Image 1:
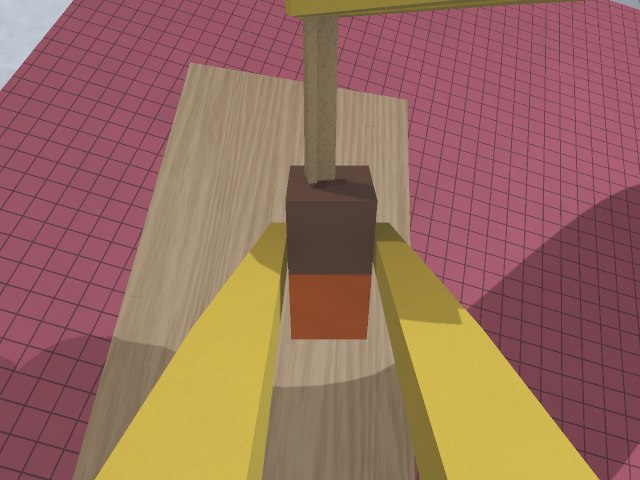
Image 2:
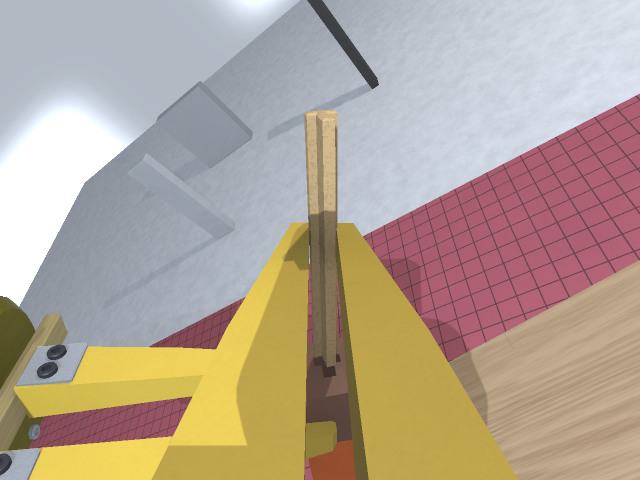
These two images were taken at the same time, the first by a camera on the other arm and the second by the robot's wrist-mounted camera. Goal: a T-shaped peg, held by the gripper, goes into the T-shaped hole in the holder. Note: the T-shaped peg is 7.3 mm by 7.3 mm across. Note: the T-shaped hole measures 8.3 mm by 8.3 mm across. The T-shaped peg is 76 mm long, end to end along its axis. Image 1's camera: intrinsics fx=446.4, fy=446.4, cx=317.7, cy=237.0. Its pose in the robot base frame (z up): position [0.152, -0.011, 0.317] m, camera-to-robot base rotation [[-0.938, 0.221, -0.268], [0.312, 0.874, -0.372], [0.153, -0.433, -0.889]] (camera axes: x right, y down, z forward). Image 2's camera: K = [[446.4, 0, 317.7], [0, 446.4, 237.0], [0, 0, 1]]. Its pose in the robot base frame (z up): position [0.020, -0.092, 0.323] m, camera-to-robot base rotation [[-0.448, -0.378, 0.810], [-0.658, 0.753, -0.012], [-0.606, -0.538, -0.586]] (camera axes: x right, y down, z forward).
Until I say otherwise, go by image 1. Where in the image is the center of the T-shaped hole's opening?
(330, 181)
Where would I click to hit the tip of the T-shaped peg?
(320, 180)
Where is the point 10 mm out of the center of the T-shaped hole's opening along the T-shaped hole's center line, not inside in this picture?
(330, 145)
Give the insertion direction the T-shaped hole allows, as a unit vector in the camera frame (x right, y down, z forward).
[0.00, 0.85, 0.52]
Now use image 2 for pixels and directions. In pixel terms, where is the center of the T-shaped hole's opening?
(328, 366)
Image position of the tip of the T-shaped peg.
(327, 358)
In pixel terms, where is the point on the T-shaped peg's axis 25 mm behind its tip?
(326, 295)
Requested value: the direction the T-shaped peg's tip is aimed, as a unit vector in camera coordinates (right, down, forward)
[0.02, 0.86, 0.51]
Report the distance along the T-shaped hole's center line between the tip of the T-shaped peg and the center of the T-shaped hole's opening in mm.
0.4 mm
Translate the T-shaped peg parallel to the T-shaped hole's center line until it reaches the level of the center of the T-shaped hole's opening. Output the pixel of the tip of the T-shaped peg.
(327, 359)
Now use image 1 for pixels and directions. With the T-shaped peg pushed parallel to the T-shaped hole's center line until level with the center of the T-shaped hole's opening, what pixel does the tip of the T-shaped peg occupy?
(320, 181)
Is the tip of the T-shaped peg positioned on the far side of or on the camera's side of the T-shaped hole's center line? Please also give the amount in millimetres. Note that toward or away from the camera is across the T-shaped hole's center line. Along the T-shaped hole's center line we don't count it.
0.3 mm to the far side
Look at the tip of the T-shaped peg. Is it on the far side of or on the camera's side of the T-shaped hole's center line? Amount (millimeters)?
0.3 mm to the far side
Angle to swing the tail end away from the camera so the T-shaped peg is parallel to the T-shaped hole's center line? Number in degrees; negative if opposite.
-6
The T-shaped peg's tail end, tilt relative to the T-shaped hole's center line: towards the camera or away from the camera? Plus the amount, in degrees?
6° away
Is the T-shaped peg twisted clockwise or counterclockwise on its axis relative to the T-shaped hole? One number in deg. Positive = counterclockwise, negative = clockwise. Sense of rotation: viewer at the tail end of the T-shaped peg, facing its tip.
9
